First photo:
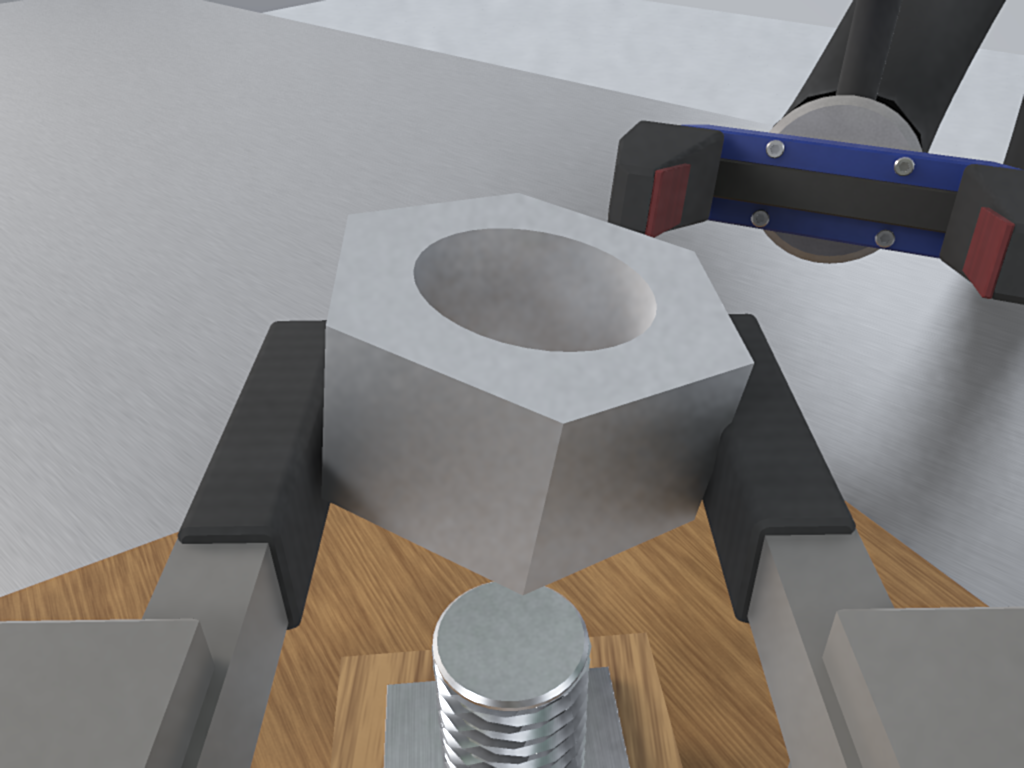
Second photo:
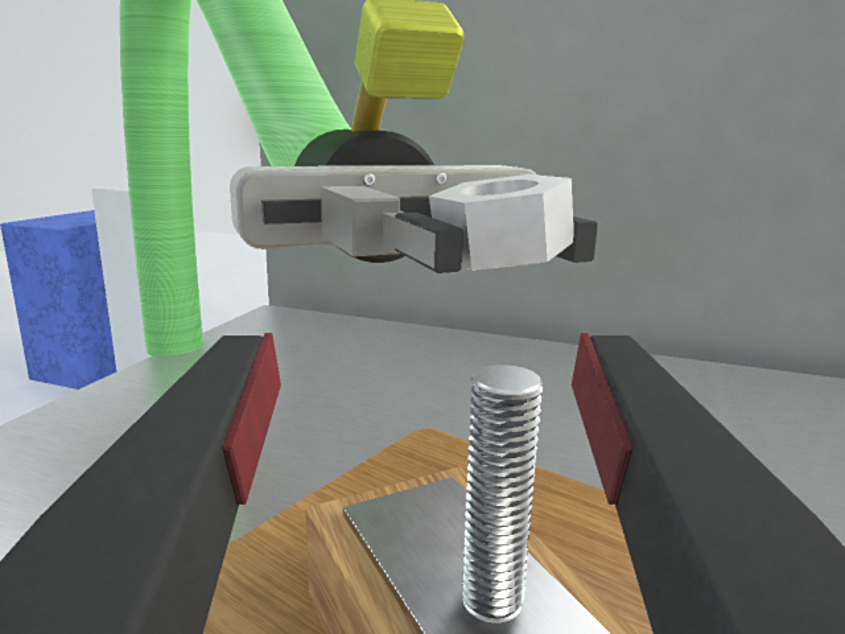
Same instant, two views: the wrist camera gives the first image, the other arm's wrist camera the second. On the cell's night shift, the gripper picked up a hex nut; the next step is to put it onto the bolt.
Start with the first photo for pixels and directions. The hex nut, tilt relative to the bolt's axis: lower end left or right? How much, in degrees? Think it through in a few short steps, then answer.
Lower end at (506, 441)
20 mm back along its center line: (535, 286)
If it were straight, that would be at (502, 284)
The difference has a component of 32.7 px right
At about 10.1 px/mm, that's 32.7 / 10.1 = 3.2 mm
Its upper end leans asin(3.2 / 20) = 9° that way, so its lower end points left
Final answer: Left, 9°

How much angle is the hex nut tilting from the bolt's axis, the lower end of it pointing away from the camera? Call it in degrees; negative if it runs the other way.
1

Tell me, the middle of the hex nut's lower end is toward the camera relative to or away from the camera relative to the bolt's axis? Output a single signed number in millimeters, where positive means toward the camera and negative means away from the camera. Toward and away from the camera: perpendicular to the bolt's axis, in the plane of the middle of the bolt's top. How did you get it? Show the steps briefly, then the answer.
The first photo: lower end at (506, 441), bolt at (510, 636)
The second photo: lower end at (504, 250), bolt at (507, 377)
Let g be the gap along the axis, d the offset away from the first photo's camera, and s the offset to the right in the first photo
s ≈ 0.0 mm
In the first photo it looks 21.0 mm out along the axis: 0.62 g + 0.78 d = 21.0
In the second photo it looks 40.8 mm out along the axis: 0.92 g - 0.32 d - 0.21 s = 40.8
Solving: g = 42.1 mm, d = -6.5 mm
Final answer: 6.5
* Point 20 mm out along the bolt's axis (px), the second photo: (511, 320)
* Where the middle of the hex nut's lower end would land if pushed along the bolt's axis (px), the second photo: (497, 370)
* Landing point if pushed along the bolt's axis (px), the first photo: (511, 673)

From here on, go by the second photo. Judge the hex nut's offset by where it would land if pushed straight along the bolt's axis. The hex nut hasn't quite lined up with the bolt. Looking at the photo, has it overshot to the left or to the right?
It has overshot to the left.

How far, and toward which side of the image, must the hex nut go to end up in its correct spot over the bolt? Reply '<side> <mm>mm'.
right 3.4mm
